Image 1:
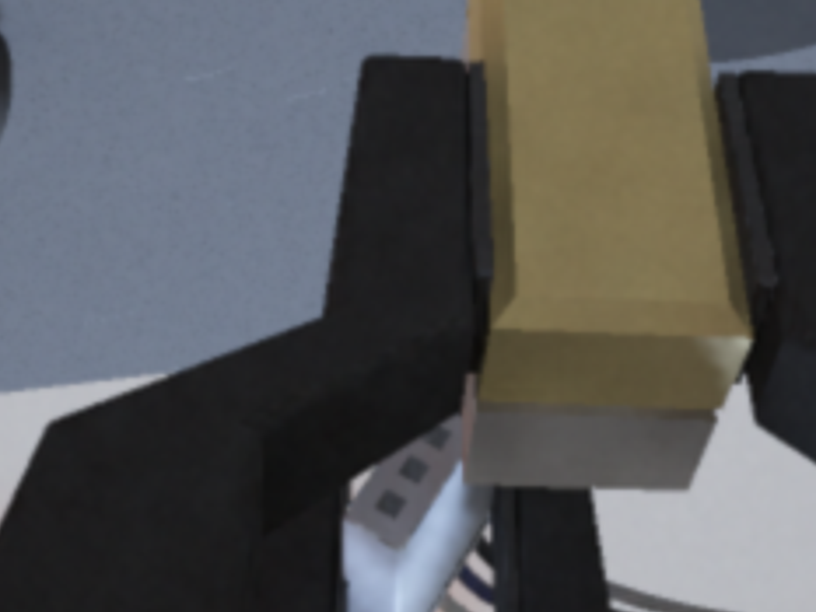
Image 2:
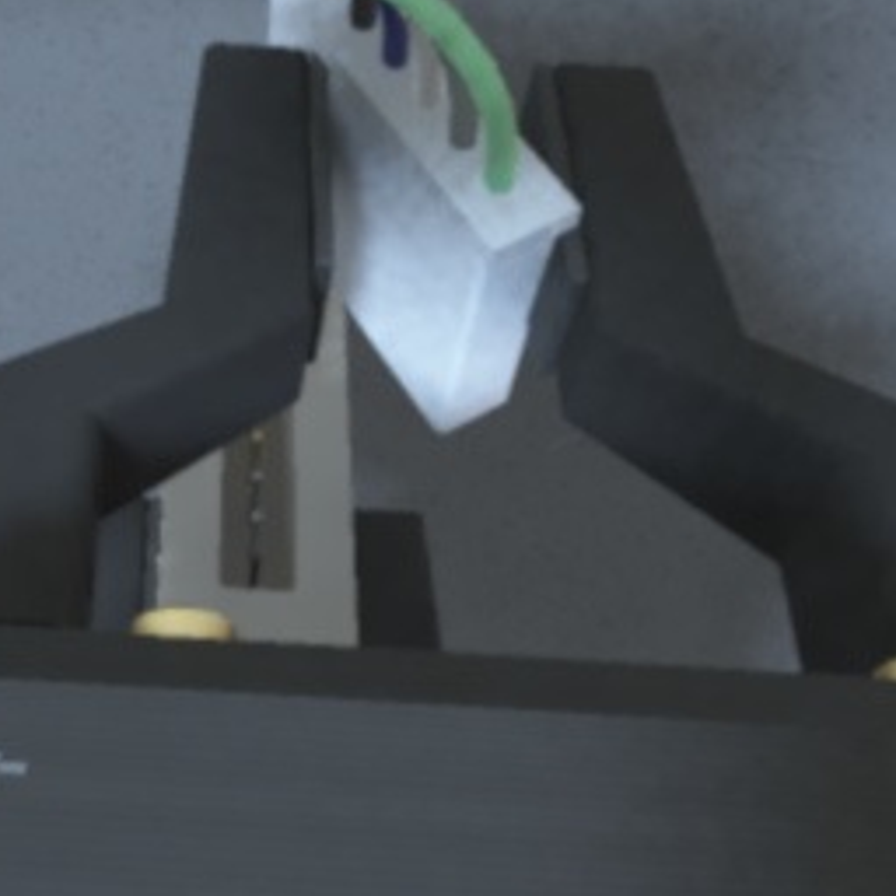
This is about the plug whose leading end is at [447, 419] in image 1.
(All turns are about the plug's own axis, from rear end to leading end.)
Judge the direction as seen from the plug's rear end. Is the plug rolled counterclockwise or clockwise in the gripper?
Counterclockwise
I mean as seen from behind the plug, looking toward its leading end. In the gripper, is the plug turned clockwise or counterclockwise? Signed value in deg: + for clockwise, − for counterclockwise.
-31
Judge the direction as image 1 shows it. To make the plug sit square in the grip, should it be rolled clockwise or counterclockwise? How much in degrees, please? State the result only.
Counterclockwise, 31°
